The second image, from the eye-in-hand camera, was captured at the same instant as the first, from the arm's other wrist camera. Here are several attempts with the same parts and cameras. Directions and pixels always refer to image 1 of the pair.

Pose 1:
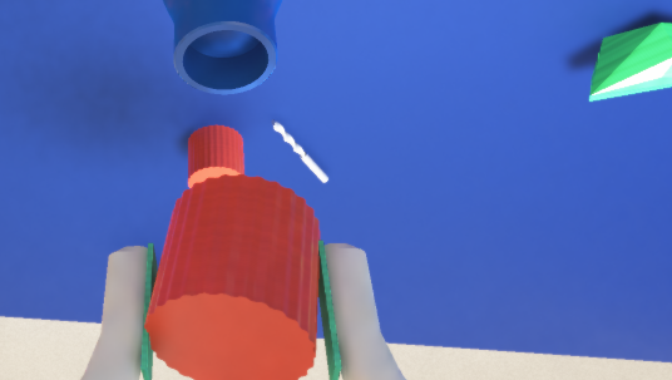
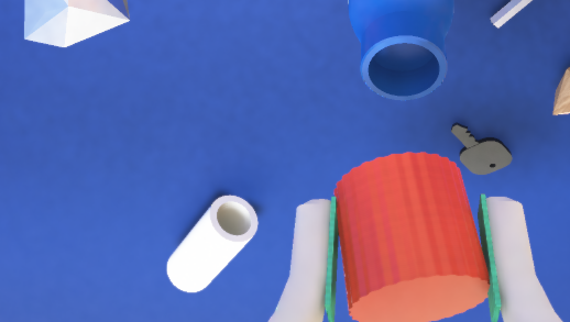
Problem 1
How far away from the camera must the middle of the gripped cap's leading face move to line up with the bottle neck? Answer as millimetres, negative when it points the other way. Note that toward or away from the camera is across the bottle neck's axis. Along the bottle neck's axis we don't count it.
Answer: -3

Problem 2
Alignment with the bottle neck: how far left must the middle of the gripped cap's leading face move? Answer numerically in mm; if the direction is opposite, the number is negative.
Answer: 3
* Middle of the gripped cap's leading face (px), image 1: (244, 226)
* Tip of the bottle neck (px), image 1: (225, 61)

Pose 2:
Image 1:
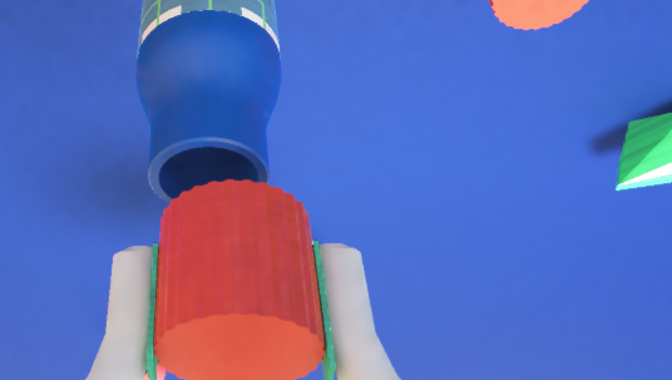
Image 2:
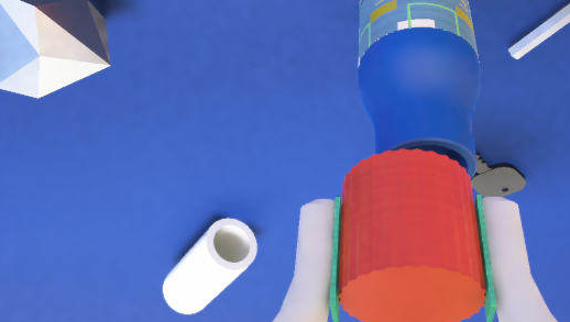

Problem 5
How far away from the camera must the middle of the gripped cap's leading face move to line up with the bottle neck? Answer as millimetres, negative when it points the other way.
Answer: -5

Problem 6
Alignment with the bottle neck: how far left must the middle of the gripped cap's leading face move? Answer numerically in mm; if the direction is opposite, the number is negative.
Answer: 5
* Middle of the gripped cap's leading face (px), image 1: (234, 225)
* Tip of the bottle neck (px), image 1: (208, 179)

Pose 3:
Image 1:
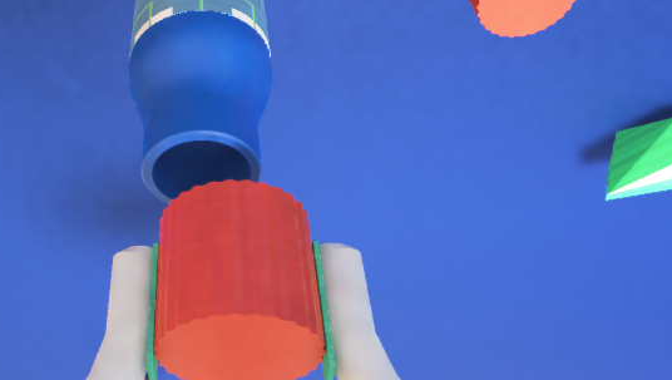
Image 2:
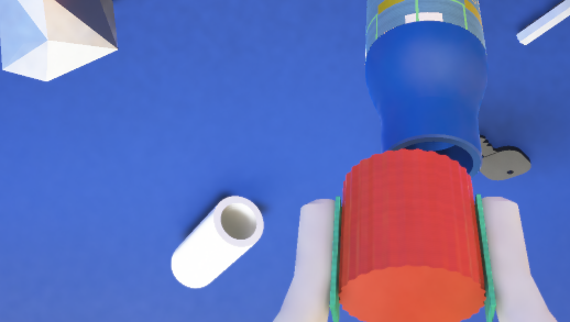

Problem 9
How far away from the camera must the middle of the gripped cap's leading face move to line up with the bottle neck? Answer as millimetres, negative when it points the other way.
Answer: -5

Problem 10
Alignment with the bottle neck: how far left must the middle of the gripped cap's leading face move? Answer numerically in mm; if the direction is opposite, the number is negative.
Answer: 6
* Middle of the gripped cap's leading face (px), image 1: (233, 225)
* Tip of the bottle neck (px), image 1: (201, 174)

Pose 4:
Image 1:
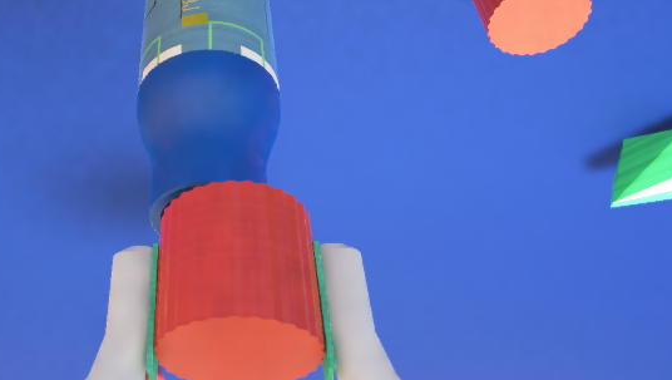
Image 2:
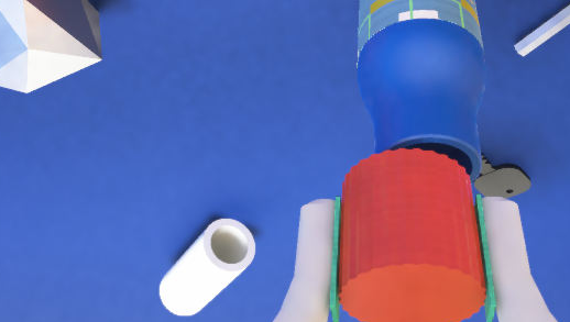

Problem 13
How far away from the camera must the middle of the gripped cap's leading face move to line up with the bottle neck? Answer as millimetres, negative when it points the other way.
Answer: 3

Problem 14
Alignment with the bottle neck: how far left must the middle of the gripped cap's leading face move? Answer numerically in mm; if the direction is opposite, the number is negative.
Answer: 5
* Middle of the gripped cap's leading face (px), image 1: (235, 225)
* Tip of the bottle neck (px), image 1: (209, 220)

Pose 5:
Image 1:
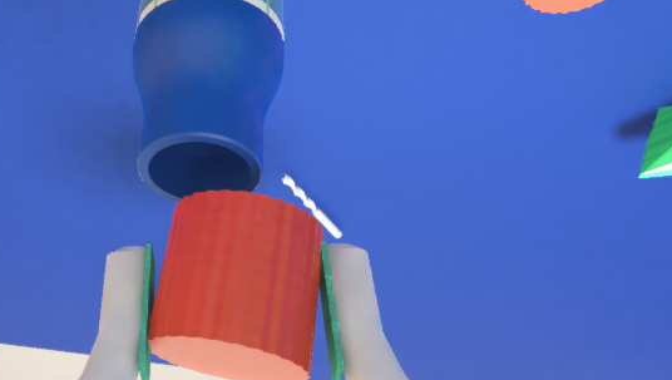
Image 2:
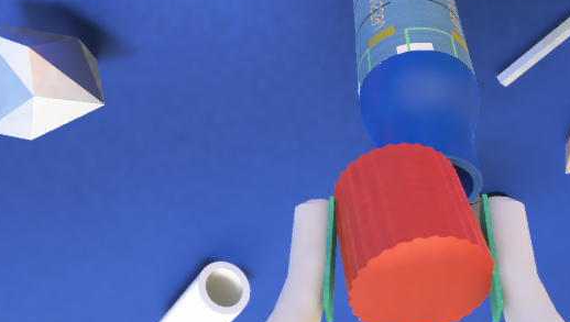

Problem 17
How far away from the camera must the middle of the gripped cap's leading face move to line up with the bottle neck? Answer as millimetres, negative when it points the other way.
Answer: -8

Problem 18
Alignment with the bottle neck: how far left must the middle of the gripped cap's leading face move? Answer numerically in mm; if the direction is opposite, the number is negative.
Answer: 10
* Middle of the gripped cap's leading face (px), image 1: (247, 223)
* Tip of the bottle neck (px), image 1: (199, 173)

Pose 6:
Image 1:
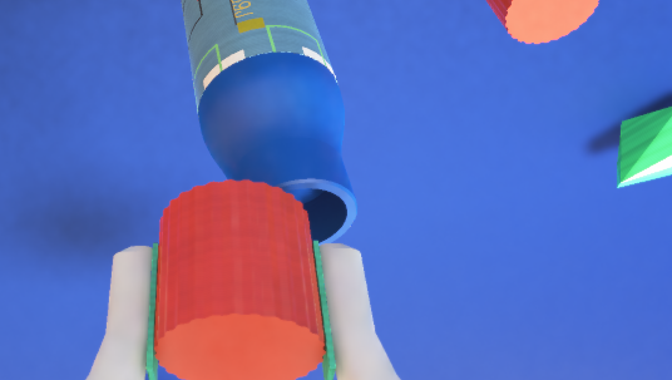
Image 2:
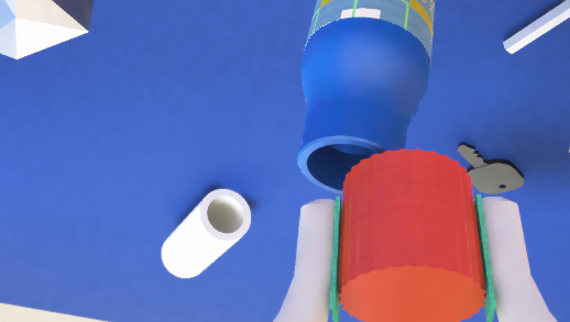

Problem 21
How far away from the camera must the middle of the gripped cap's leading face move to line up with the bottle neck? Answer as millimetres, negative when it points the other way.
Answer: 5

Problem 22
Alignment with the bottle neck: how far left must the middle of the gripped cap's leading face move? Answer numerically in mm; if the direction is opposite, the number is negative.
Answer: -13
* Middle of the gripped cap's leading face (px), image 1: (233, 225)
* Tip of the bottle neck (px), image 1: (297, 220)
